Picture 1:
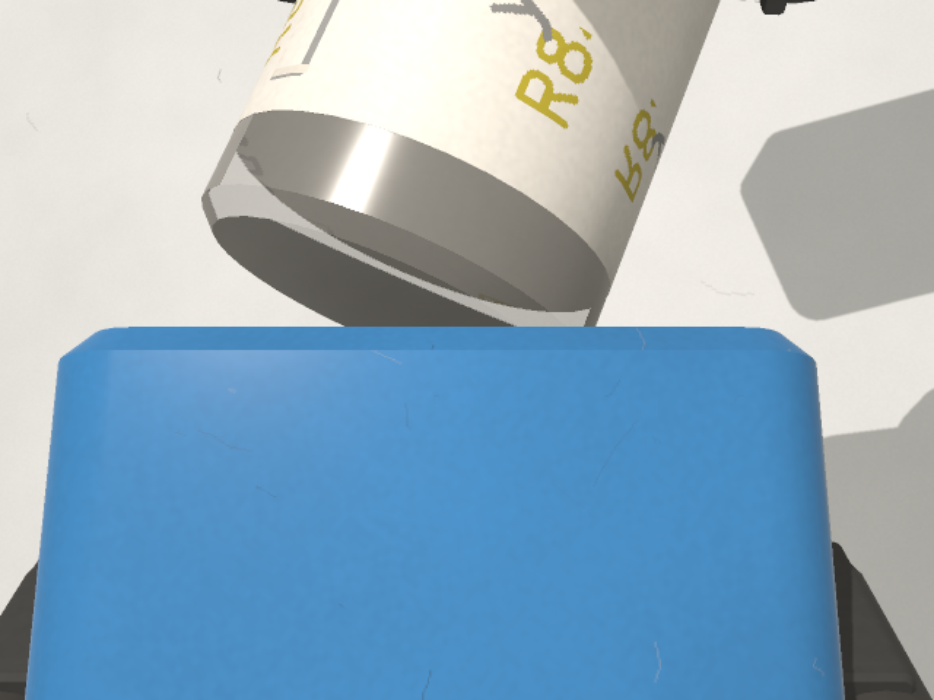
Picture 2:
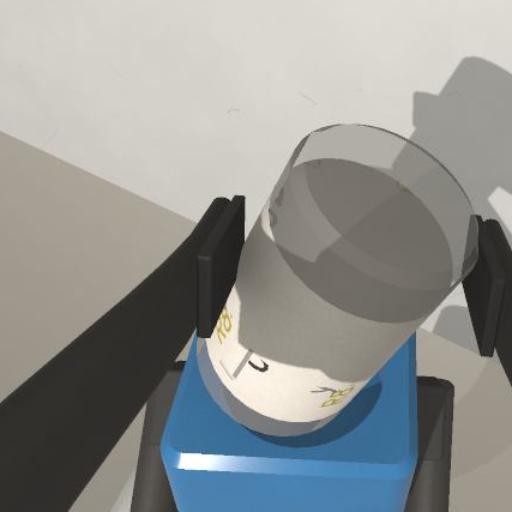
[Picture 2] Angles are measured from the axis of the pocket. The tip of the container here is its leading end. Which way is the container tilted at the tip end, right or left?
Left
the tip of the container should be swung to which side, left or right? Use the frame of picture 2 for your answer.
right
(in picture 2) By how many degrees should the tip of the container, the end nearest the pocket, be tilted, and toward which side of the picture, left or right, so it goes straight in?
21.3° to the right
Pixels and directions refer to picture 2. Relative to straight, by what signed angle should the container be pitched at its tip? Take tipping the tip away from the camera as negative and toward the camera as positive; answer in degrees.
+4.0°
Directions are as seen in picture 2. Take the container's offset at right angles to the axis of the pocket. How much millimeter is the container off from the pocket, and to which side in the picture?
7 mm to the left
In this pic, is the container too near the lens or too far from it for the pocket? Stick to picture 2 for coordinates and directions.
Too near
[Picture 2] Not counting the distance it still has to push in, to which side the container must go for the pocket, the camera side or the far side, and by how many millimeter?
To the far side, 1 mm.
